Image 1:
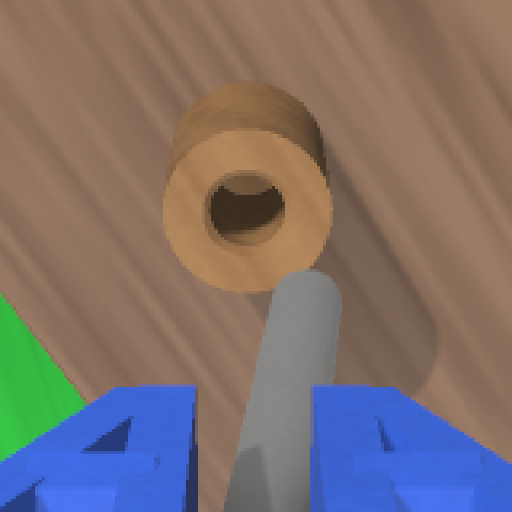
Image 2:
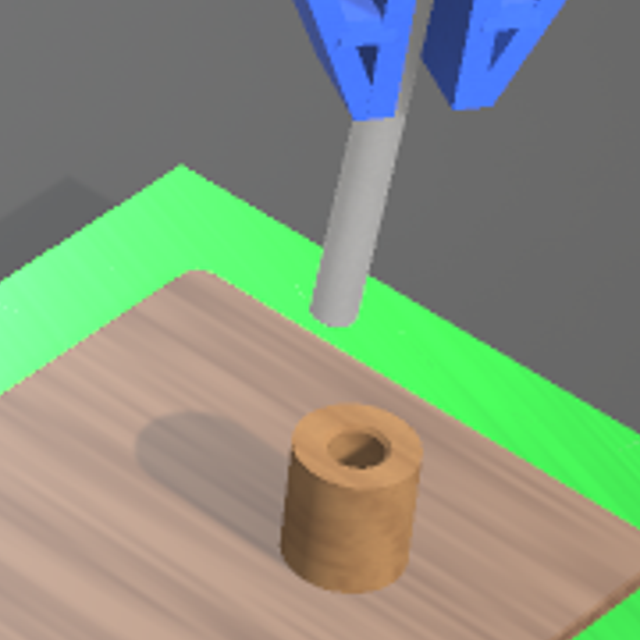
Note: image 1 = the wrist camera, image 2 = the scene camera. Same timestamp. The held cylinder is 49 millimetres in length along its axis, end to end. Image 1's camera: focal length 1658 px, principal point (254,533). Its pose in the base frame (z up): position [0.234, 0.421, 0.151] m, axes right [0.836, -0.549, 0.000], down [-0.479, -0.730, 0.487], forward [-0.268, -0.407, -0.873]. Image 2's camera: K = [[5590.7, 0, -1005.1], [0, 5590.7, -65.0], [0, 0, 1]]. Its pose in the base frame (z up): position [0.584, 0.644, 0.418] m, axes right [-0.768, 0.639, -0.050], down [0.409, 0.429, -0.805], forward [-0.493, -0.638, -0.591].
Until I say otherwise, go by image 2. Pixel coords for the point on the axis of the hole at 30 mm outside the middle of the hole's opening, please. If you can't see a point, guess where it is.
(385,221)
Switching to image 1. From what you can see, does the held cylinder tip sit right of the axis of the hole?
yes
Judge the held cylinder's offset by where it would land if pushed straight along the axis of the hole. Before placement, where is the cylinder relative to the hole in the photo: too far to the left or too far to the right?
It's too far to the right.
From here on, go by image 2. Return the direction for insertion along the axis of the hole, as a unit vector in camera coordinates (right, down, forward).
[0.05, 0.81, 0.59]
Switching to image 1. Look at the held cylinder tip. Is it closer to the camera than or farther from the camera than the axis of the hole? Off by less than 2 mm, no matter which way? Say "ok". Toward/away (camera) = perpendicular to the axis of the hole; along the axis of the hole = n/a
ok
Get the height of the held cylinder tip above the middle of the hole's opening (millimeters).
18.0
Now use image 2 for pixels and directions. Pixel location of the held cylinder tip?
(332,315)
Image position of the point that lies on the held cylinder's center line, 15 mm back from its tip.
(359,200)
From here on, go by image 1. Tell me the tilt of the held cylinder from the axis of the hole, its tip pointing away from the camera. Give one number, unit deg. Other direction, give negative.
0
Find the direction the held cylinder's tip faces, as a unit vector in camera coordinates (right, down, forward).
[0.09, -0.48, 0.87]
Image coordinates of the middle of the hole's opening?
(247,213)
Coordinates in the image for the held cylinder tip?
(307,300)
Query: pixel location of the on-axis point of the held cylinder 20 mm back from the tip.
(285,424)
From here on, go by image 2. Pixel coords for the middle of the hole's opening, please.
(357,445)
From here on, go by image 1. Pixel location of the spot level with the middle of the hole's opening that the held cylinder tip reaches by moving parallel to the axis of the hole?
(301,216)
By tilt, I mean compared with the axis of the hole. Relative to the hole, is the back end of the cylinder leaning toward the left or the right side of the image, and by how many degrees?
Toward the left side, 5 degrees
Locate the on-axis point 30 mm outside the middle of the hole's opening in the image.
(245,366)
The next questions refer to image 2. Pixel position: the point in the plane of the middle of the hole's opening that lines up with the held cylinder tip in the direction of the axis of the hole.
(316,448)
